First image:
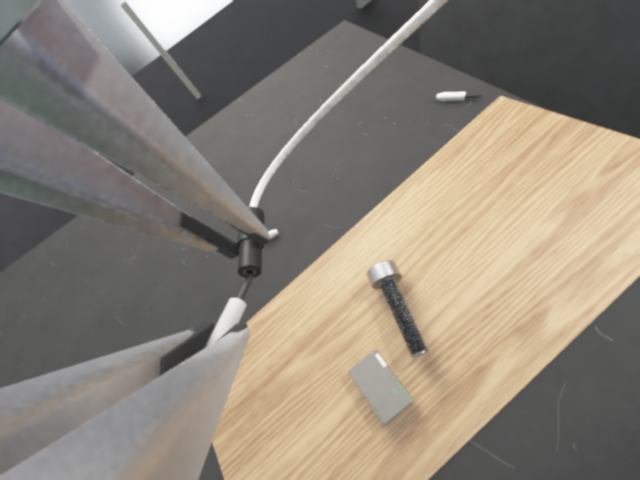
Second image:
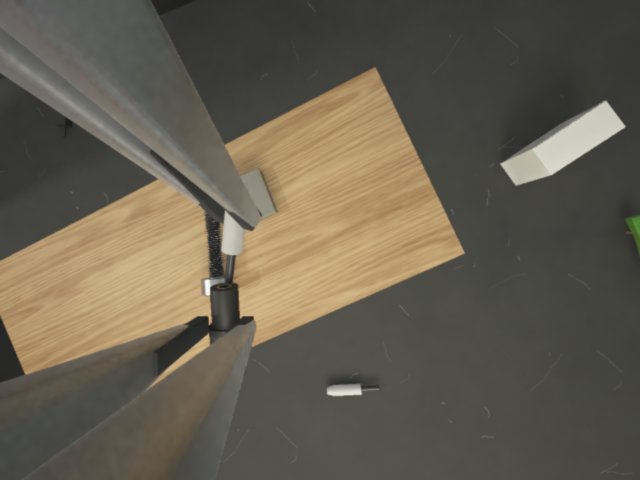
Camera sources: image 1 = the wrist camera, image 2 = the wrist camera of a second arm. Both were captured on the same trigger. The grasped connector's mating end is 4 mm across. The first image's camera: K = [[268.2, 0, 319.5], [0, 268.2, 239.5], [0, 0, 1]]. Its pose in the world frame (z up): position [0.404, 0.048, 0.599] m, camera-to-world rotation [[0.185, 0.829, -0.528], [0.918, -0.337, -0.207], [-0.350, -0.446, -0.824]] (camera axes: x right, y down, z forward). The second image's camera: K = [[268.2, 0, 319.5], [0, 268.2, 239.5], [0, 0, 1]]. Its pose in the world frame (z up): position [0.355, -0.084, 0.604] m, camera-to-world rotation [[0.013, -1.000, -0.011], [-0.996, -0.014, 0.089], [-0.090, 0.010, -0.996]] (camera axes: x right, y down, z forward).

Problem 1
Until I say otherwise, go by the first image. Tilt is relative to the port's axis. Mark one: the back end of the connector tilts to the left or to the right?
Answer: left
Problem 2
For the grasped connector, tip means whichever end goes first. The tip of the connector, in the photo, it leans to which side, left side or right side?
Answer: right
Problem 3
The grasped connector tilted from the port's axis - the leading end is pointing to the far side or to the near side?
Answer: far side
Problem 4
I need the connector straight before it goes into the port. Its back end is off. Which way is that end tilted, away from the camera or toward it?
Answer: Toward the camera.
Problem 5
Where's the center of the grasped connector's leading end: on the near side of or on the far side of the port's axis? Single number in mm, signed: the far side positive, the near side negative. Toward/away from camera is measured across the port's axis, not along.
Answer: 2.8
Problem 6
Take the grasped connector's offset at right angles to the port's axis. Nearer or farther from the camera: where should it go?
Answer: nearer
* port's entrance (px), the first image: (249, 271)
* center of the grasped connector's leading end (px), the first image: (250, 276)
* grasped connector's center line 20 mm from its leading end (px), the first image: (236, 306)
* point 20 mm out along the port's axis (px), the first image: (248, 303)
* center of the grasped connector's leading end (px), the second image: (228, 282)
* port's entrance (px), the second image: (224, 286)
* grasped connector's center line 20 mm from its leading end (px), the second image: (232, 246)
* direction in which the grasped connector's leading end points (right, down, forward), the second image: [-0.22, 0.89, 0.39]
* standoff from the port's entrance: 1.5 mm
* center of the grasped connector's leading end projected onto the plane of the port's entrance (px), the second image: (228, 284)
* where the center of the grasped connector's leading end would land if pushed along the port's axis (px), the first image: (250, 274)
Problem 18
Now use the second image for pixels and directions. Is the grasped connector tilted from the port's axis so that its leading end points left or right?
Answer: left
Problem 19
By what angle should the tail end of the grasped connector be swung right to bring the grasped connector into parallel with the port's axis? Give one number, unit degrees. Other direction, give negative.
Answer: -7
